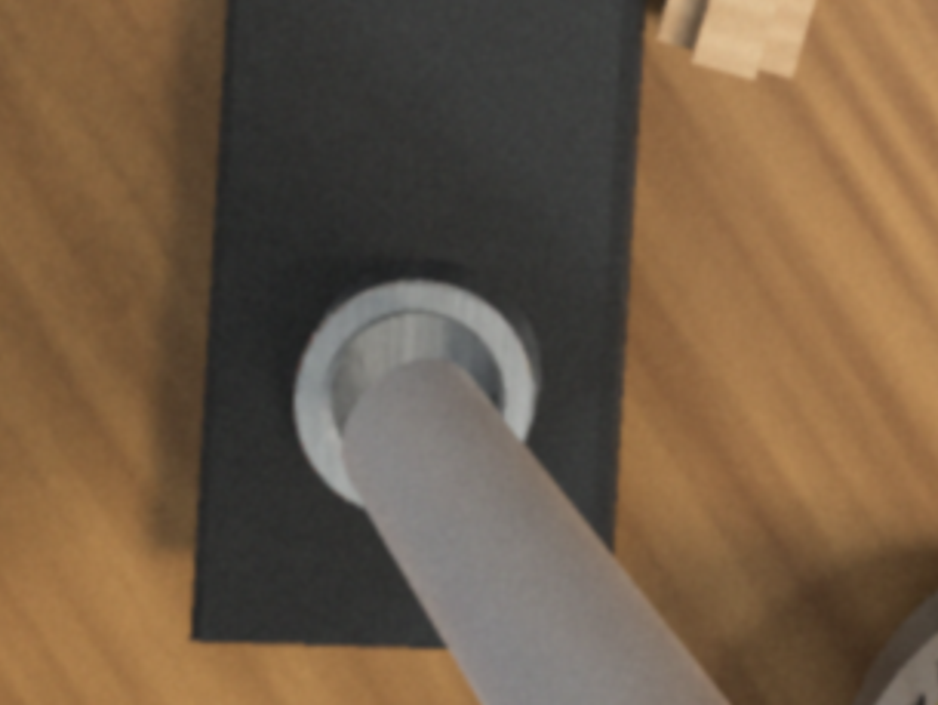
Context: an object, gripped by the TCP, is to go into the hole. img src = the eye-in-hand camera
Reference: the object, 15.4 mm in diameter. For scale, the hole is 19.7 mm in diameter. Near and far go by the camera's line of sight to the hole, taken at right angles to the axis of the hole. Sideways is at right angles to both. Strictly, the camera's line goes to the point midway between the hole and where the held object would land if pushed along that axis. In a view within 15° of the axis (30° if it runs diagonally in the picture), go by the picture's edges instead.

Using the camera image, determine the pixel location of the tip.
x=412, y=430
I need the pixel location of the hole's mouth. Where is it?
x=413, y=401
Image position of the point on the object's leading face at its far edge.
x=389, y=503
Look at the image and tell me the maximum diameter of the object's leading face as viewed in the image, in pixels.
161 px
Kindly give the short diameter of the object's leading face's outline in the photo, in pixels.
121 px
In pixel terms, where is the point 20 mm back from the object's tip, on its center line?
x=476, y=523
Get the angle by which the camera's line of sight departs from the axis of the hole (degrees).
27.6°
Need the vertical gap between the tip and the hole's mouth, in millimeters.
18.1 mm
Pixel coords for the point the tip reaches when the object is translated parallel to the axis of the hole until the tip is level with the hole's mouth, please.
x=443, y=353
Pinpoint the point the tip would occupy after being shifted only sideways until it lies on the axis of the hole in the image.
x=379, y=483
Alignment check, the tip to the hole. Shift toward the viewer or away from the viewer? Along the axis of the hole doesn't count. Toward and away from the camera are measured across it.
away
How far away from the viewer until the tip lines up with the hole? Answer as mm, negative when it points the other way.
+6.5
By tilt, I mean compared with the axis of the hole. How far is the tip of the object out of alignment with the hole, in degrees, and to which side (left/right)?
27.3 degrees, left
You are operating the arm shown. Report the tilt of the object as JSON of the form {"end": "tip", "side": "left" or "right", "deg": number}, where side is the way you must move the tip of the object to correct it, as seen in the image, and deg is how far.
{"end": "tip", "side": "right", "deg": 27.3}
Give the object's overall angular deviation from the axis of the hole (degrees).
29.0°
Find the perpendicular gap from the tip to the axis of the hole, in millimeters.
6.6 mm
